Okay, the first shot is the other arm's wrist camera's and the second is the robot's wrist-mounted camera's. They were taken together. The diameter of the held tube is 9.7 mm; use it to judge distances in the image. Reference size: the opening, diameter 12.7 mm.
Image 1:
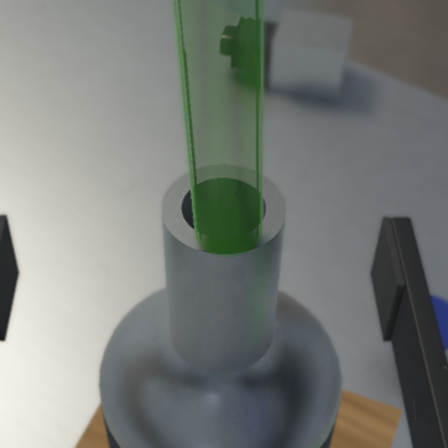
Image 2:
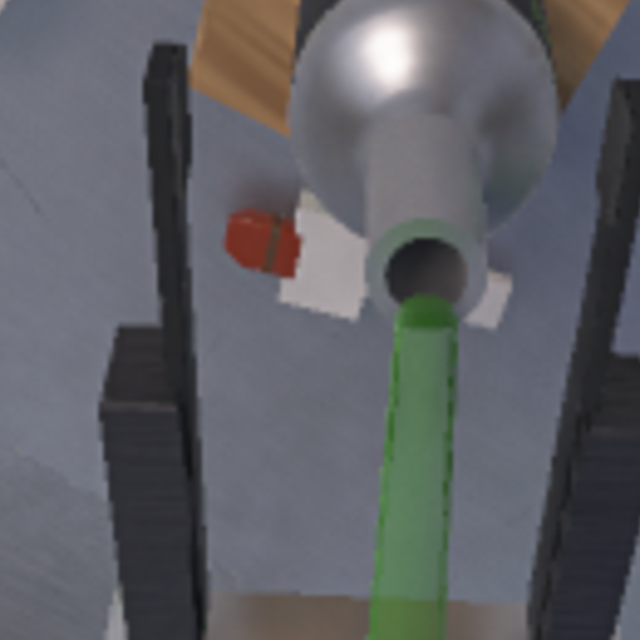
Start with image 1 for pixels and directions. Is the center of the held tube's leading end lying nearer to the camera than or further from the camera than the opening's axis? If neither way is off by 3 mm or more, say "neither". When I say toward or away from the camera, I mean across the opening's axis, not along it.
Nearer
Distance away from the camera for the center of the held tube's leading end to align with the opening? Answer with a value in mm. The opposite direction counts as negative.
6.5
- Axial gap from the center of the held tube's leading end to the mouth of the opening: 1.9 mm
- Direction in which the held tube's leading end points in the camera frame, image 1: [0.03, 0.61, 0.79]
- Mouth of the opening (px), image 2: [426, 276]
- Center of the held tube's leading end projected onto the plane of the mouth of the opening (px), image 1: [228, 239]
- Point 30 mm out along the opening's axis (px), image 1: [227, 36]
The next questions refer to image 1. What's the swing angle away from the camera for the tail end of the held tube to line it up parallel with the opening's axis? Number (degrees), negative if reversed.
2
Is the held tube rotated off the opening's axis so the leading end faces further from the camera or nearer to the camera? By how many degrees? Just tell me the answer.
2° further
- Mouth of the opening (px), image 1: [223, 207]
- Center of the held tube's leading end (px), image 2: [426, 322]
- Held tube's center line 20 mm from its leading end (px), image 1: [224, 126]
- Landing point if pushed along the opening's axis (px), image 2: [426, 315]
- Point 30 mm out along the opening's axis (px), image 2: [429, 400]
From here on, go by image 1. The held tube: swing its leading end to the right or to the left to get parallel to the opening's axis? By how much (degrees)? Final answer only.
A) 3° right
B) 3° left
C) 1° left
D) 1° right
B
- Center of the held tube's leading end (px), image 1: [228, 230]
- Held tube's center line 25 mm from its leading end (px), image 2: [420, 429]
